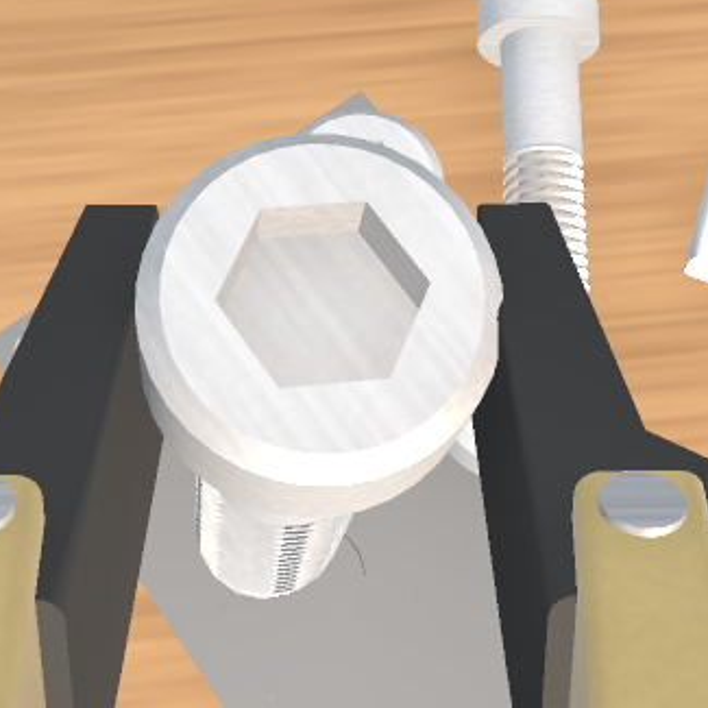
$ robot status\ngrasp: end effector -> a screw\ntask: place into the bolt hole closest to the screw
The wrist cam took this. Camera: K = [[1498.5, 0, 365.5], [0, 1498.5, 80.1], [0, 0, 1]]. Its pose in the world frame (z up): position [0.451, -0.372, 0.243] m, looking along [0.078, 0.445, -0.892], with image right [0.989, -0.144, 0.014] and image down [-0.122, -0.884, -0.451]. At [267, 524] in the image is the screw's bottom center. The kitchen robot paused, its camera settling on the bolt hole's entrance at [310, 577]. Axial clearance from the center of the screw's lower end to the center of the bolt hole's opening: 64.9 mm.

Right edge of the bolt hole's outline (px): [364, 577]
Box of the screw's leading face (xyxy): [201, 458, 333, 593]
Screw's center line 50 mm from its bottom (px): [298, 396]
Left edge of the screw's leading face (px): [201, 523]
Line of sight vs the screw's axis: 12°
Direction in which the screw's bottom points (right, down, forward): [-0.11, 0.47, 0.88]
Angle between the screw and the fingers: 51°
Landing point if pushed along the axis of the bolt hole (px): [286, 606]

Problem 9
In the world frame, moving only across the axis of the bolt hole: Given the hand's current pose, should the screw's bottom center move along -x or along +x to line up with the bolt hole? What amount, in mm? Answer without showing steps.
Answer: +x, 4.0 mm

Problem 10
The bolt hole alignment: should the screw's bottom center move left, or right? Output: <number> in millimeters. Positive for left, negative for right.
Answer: -3.4

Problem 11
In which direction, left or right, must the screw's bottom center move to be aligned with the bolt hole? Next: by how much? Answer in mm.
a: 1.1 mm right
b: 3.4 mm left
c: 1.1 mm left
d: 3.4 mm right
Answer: d

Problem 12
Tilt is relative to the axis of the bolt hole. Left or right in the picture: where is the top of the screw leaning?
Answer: Right

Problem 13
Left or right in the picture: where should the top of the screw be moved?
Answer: Left

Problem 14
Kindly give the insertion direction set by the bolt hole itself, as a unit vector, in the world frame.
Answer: [0.00, 0.00, -1.00]

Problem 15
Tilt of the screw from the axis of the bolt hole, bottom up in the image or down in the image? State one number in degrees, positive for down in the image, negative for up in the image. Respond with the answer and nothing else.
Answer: 1

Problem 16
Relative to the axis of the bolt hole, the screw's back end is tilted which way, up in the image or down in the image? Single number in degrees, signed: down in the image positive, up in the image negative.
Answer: -1

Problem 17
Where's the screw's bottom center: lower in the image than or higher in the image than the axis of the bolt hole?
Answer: Lower

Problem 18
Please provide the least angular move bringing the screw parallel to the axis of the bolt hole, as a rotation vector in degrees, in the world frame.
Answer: [0, -5, 0]

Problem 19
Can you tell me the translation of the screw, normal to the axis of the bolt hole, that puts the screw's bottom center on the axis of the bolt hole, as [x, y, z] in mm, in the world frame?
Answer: [4.0, 3.6, 0.0]
